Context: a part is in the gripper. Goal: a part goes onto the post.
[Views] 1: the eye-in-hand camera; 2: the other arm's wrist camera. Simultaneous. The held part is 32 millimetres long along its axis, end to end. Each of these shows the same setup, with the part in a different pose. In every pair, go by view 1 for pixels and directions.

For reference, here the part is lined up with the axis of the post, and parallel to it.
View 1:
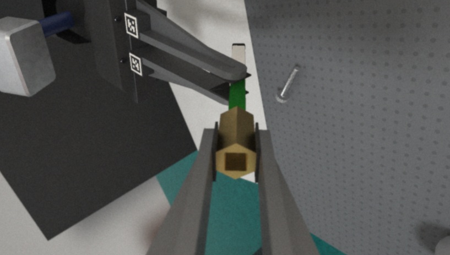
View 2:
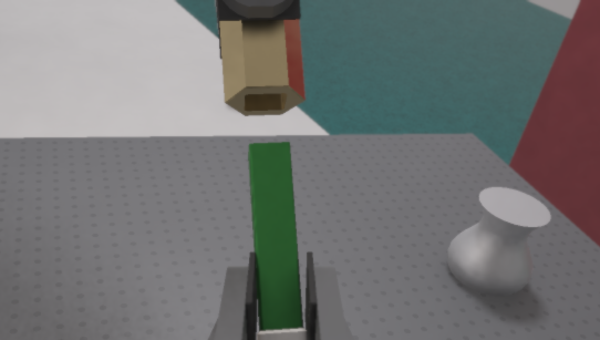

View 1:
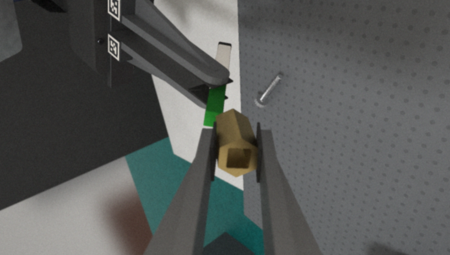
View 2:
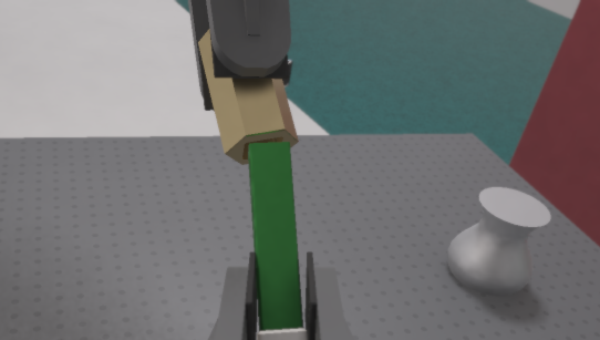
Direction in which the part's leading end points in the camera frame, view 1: [-0.08, -0.45, 0.89]

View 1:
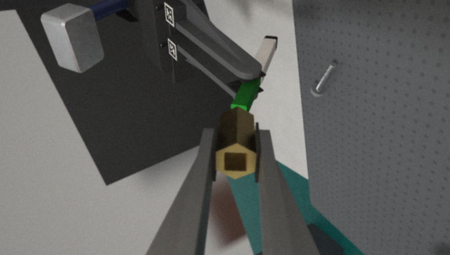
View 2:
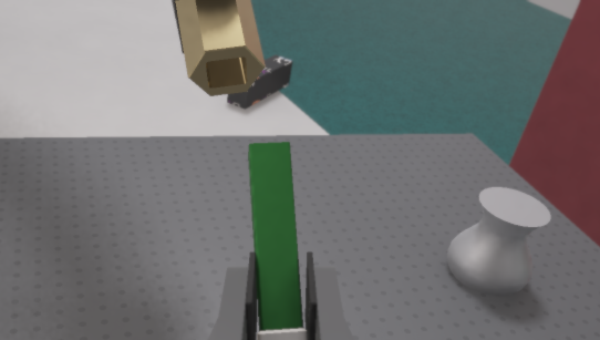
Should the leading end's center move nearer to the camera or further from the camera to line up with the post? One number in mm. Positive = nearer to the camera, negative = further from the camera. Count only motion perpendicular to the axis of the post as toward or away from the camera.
-9.6
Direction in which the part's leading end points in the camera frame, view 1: [0.05, -0.54, 0.84]

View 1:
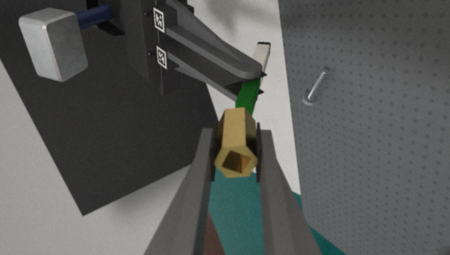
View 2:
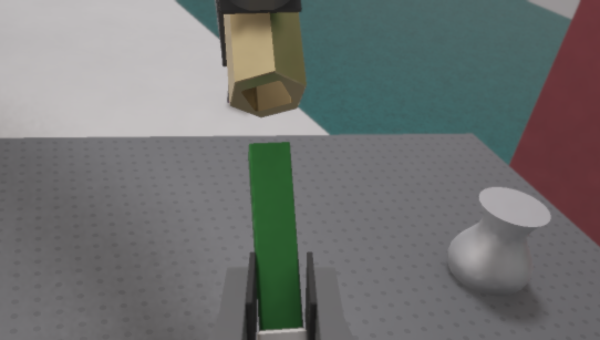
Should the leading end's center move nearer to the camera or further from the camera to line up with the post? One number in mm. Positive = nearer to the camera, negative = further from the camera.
+0.9
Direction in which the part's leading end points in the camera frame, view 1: [0.04, -0.55, 0.84]

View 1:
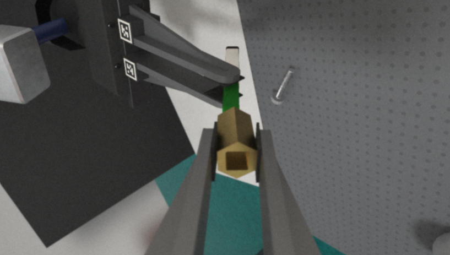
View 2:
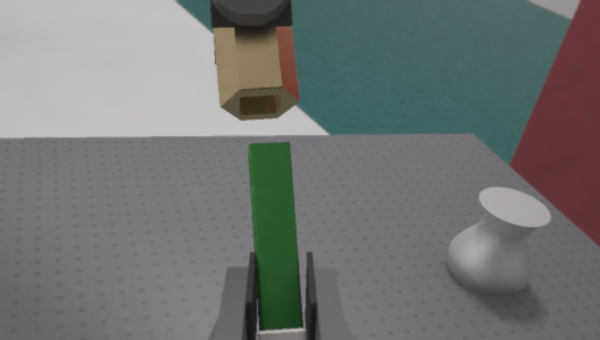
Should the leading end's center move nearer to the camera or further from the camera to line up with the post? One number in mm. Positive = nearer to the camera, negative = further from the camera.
-1.2
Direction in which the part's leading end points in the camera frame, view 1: [-0.02, -0.51, 0.86]

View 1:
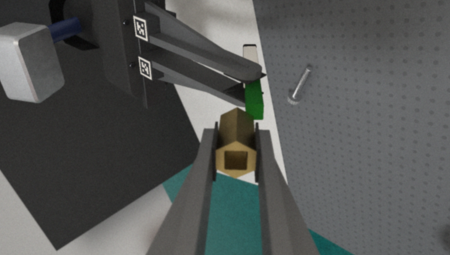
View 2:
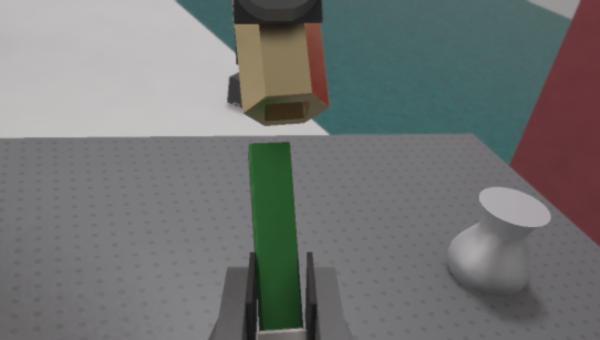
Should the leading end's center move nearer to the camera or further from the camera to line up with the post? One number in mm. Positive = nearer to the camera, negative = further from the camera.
+3.5
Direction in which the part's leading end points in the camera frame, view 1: [0.05, -0.50, 0.86]
